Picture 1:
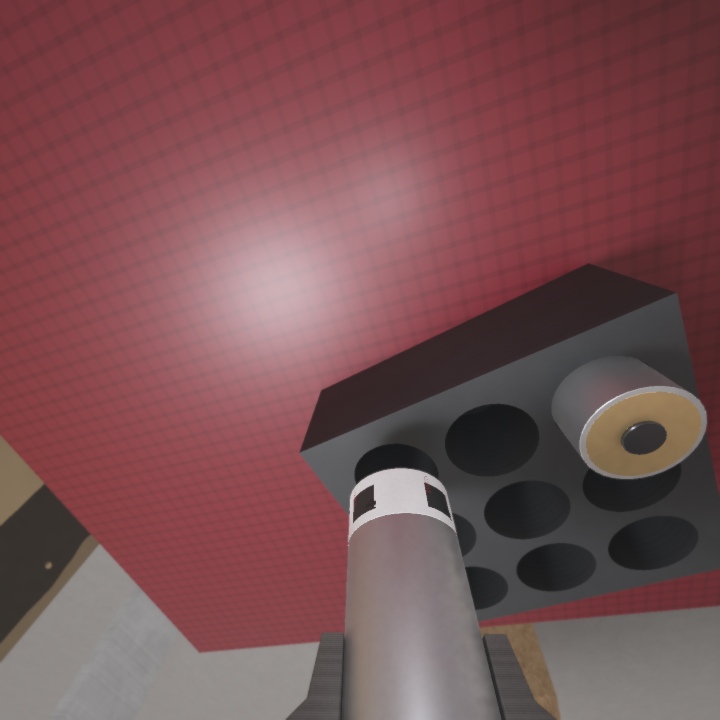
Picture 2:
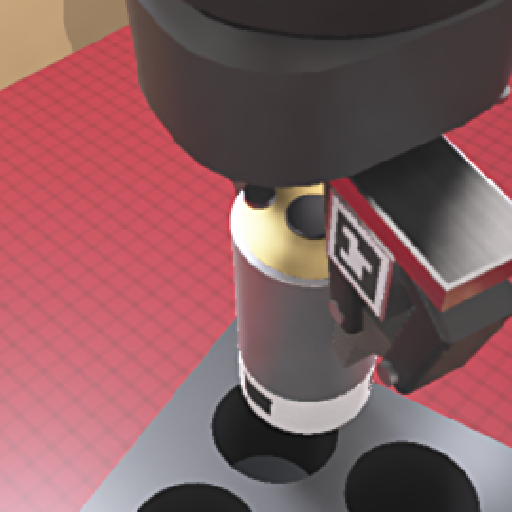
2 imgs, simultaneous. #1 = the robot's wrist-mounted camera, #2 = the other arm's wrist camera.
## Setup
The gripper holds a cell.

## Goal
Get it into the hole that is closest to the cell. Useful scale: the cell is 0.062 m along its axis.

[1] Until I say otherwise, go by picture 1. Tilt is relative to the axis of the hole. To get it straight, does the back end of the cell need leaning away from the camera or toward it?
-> Toward the camera

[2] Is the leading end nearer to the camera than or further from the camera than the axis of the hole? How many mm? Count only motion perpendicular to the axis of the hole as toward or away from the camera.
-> 7.6 mm nearer

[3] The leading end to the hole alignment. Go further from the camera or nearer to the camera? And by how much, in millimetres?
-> 7.6 mm further

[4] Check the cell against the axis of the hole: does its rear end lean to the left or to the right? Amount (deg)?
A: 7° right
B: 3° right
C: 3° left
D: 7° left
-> B

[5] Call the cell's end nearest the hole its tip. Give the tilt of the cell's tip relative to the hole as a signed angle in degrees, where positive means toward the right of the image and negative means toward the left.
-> -3°

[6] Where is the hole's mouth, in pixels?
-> [396, 477]

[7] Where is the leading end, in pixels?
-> [398, 500]

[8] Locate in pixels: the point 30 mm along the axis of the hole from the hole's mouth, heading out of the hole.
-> [397, 546]

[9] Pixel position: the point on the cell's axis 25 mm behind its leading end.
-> [406, 579]

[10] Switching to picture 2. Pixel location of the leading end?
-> [305, 374]

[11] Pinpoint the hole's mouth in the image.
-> [274, 427]

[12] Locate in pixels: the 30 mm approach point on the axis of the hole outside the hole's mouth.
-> [282, 358]

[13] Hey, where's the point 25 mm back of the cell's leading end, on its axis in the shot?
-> [308, 319]

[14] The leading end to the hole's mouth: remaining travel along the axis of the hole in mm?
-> 18.7 mm

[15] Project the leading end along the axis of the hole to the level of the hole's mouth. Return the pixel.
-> [299, 416]

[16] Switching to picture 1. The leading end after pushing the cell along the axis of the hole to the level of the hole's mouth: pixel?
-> [397, 462]

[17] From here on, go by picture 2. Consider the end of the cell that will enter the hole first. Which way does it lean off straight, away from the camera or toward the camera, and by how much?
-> Away from the camera, 7°

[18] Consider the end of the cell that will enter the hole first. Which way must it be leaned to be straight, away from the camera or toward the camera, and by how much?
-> Toward the camera, 7°
